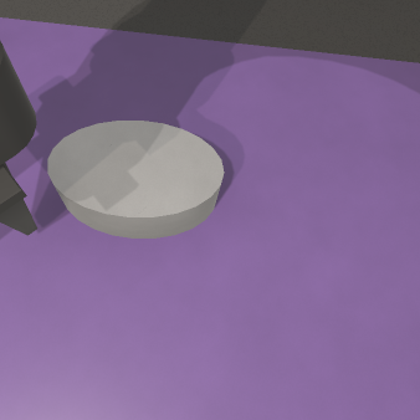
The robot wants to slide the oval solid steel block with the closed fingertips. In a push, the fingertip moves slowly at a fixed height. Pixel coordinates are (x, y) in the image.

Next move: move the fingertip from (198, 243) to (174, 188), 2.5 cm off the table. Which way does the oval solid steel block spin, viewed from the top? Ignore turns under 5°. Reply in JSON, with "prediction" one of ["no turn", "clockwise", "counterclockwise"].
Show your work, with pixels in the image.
In the image, it goes mostly up.
The center of mass is at (137, 180). Projected to the push's height, it's at (136, 176).
The push's line passes right of the center of mass.
Pushing up, right of the center of mass, turns it counterclockwise.
Answer: {"prediction": "counterclockwise"}
